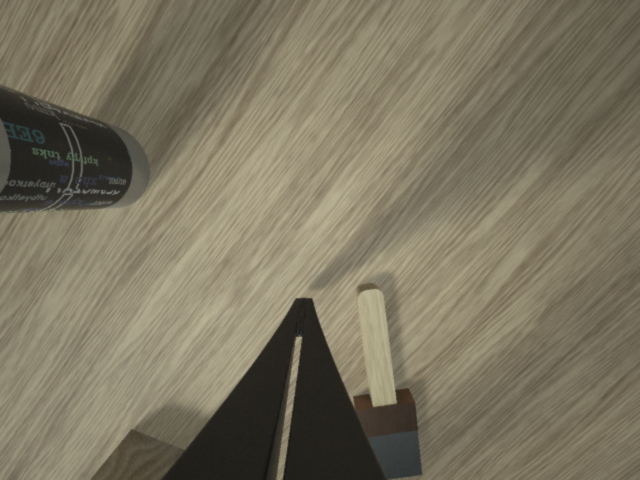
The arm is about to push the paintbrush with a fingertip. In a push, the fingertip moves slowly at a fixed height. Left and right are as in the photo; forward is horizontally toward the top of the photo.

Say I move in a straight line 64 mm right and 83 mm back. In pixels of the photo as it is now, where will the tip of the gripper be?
(387, 401)

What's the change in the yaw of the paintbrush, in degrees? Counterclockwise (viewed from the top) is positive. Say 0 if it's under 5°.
-14

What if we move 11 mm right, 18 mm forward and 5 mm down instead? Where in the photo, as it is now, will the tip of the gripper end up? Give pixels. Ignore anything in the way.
(319, 273)
